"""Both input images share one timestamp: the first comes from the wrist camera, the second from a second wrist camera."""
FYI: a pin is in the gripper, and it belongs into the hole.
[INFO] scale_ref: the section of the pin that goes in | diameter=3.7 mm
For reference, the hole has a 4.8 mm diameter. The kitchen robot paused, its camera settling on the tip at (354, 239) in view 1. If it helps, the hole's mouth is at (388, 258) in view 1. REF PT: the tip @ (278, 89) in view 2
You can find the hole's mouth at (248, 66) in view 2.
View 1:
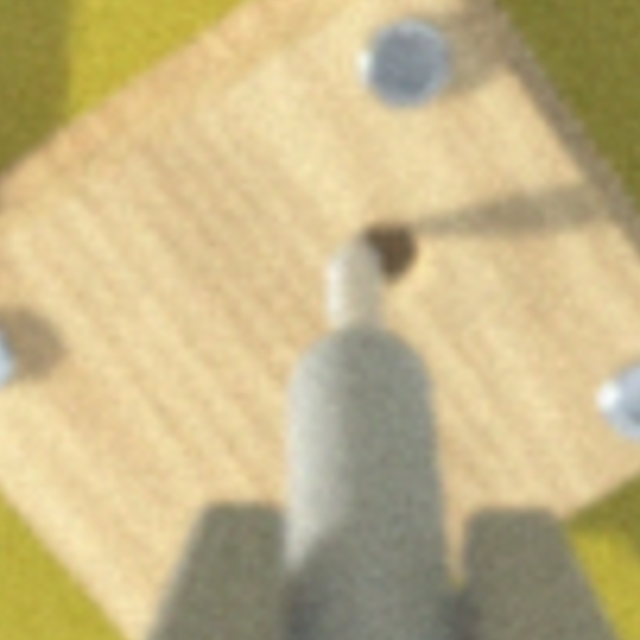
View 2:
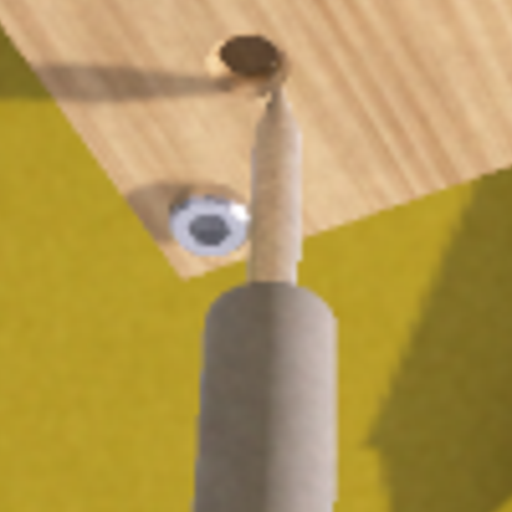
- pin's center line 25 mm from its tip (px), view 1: (361, 386)
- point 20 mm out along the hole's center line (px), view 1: (398, 376)
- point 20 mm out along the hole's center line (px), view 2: (239, 245)
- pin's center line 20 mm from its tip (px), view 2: (272, 270)
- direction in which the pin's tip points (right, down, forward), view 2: [0.00, -0.78, 0.63]
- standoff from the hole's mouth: 0 mm
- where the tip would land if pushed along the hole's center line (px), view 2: (278, 87)
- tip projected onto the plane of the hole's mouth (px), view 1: (354, 238)

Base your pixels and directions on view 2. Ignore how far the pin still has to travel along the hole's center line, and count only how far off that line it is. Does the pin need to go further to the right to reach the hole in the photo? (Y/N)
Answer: N

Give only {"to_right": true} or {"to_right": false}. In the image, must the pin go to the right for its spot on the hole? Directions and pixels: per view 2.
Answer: {"to_right": false}

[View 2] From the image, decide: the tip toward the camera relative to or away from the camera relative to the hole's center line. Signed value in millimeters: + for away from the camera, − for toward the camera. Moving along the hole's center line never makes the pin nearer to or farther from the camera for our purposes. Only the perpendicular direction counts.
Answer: 2

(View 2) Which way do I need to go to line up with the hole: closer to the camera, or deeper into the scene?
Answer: Closer to the camera.
